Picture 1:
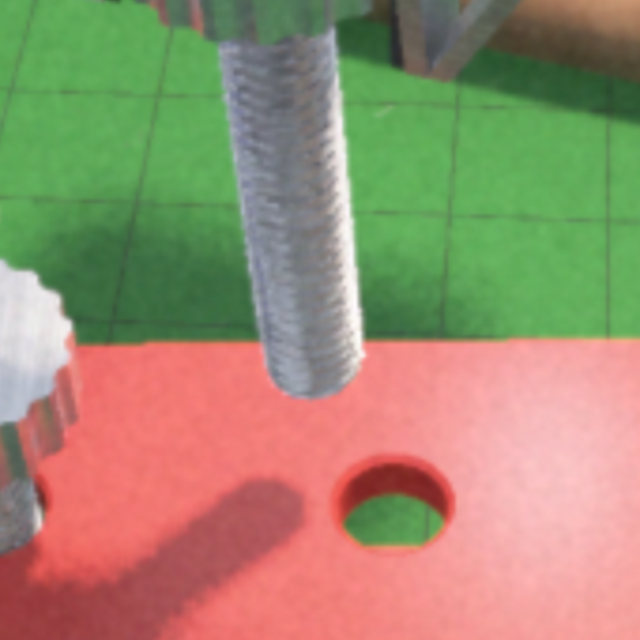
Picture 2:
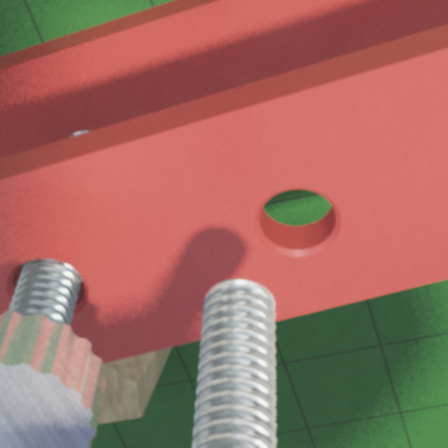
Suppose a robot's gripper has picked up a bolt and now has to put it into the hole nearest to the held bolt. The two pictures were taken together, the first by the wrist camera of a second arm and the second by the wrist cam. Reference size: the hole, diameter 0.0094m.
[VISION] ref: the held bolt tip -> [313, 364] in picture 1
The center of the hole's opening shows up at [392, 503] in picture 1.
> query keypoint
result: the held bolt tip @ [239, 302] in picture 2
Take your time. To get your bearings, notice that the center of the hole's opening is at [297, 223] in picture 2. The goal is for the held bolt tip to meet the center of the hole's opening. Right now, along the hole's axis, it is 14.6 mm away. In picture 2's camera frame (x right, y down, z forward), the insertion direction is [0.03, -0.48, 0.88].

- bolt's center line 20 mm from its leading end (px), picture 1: [294, 200]
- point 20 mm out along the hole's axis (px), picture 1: [388, 350]
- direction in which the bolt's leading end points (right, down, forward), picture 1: [0.05, 0.61, 0.79]
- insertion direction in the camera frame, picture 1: [0.02, 0.65, 0.76]
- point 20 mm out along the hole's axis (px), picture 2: [303, 347]
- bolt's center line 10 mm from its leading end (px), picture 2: [236, 379]
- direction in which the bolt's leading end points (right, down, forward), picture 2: [0.04, -0.53, 0.85]
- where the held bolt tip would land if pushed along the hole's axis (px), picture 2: [242, 216]
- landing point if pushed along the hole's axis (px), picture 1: [321, 474]
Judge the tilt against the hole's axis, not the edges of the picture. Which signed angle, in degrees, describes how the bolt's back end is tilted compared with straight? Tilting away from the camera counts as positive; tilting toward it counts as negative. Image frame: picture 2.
+3°
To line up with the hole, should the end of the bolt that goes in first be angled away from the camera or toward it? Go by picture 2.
away
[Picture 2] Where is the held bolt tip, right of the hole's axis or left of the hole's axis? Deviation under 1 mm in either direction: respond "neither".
left
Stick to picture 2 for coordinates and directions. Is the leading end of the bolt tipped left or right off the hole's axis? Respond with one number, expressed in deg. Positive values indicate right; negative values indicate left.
0
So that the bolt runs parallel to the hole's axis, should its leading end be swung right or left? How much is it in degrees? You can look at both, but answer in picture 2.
0°
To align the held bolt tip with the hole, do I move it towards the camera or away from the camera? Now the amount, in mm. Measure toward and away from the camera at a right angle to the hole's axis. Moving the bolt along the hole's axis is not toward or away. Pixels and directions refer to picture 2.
0.9 mm away
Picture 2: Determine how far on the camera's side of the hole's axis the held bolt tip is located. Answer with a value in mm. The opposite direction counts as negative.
+0.9
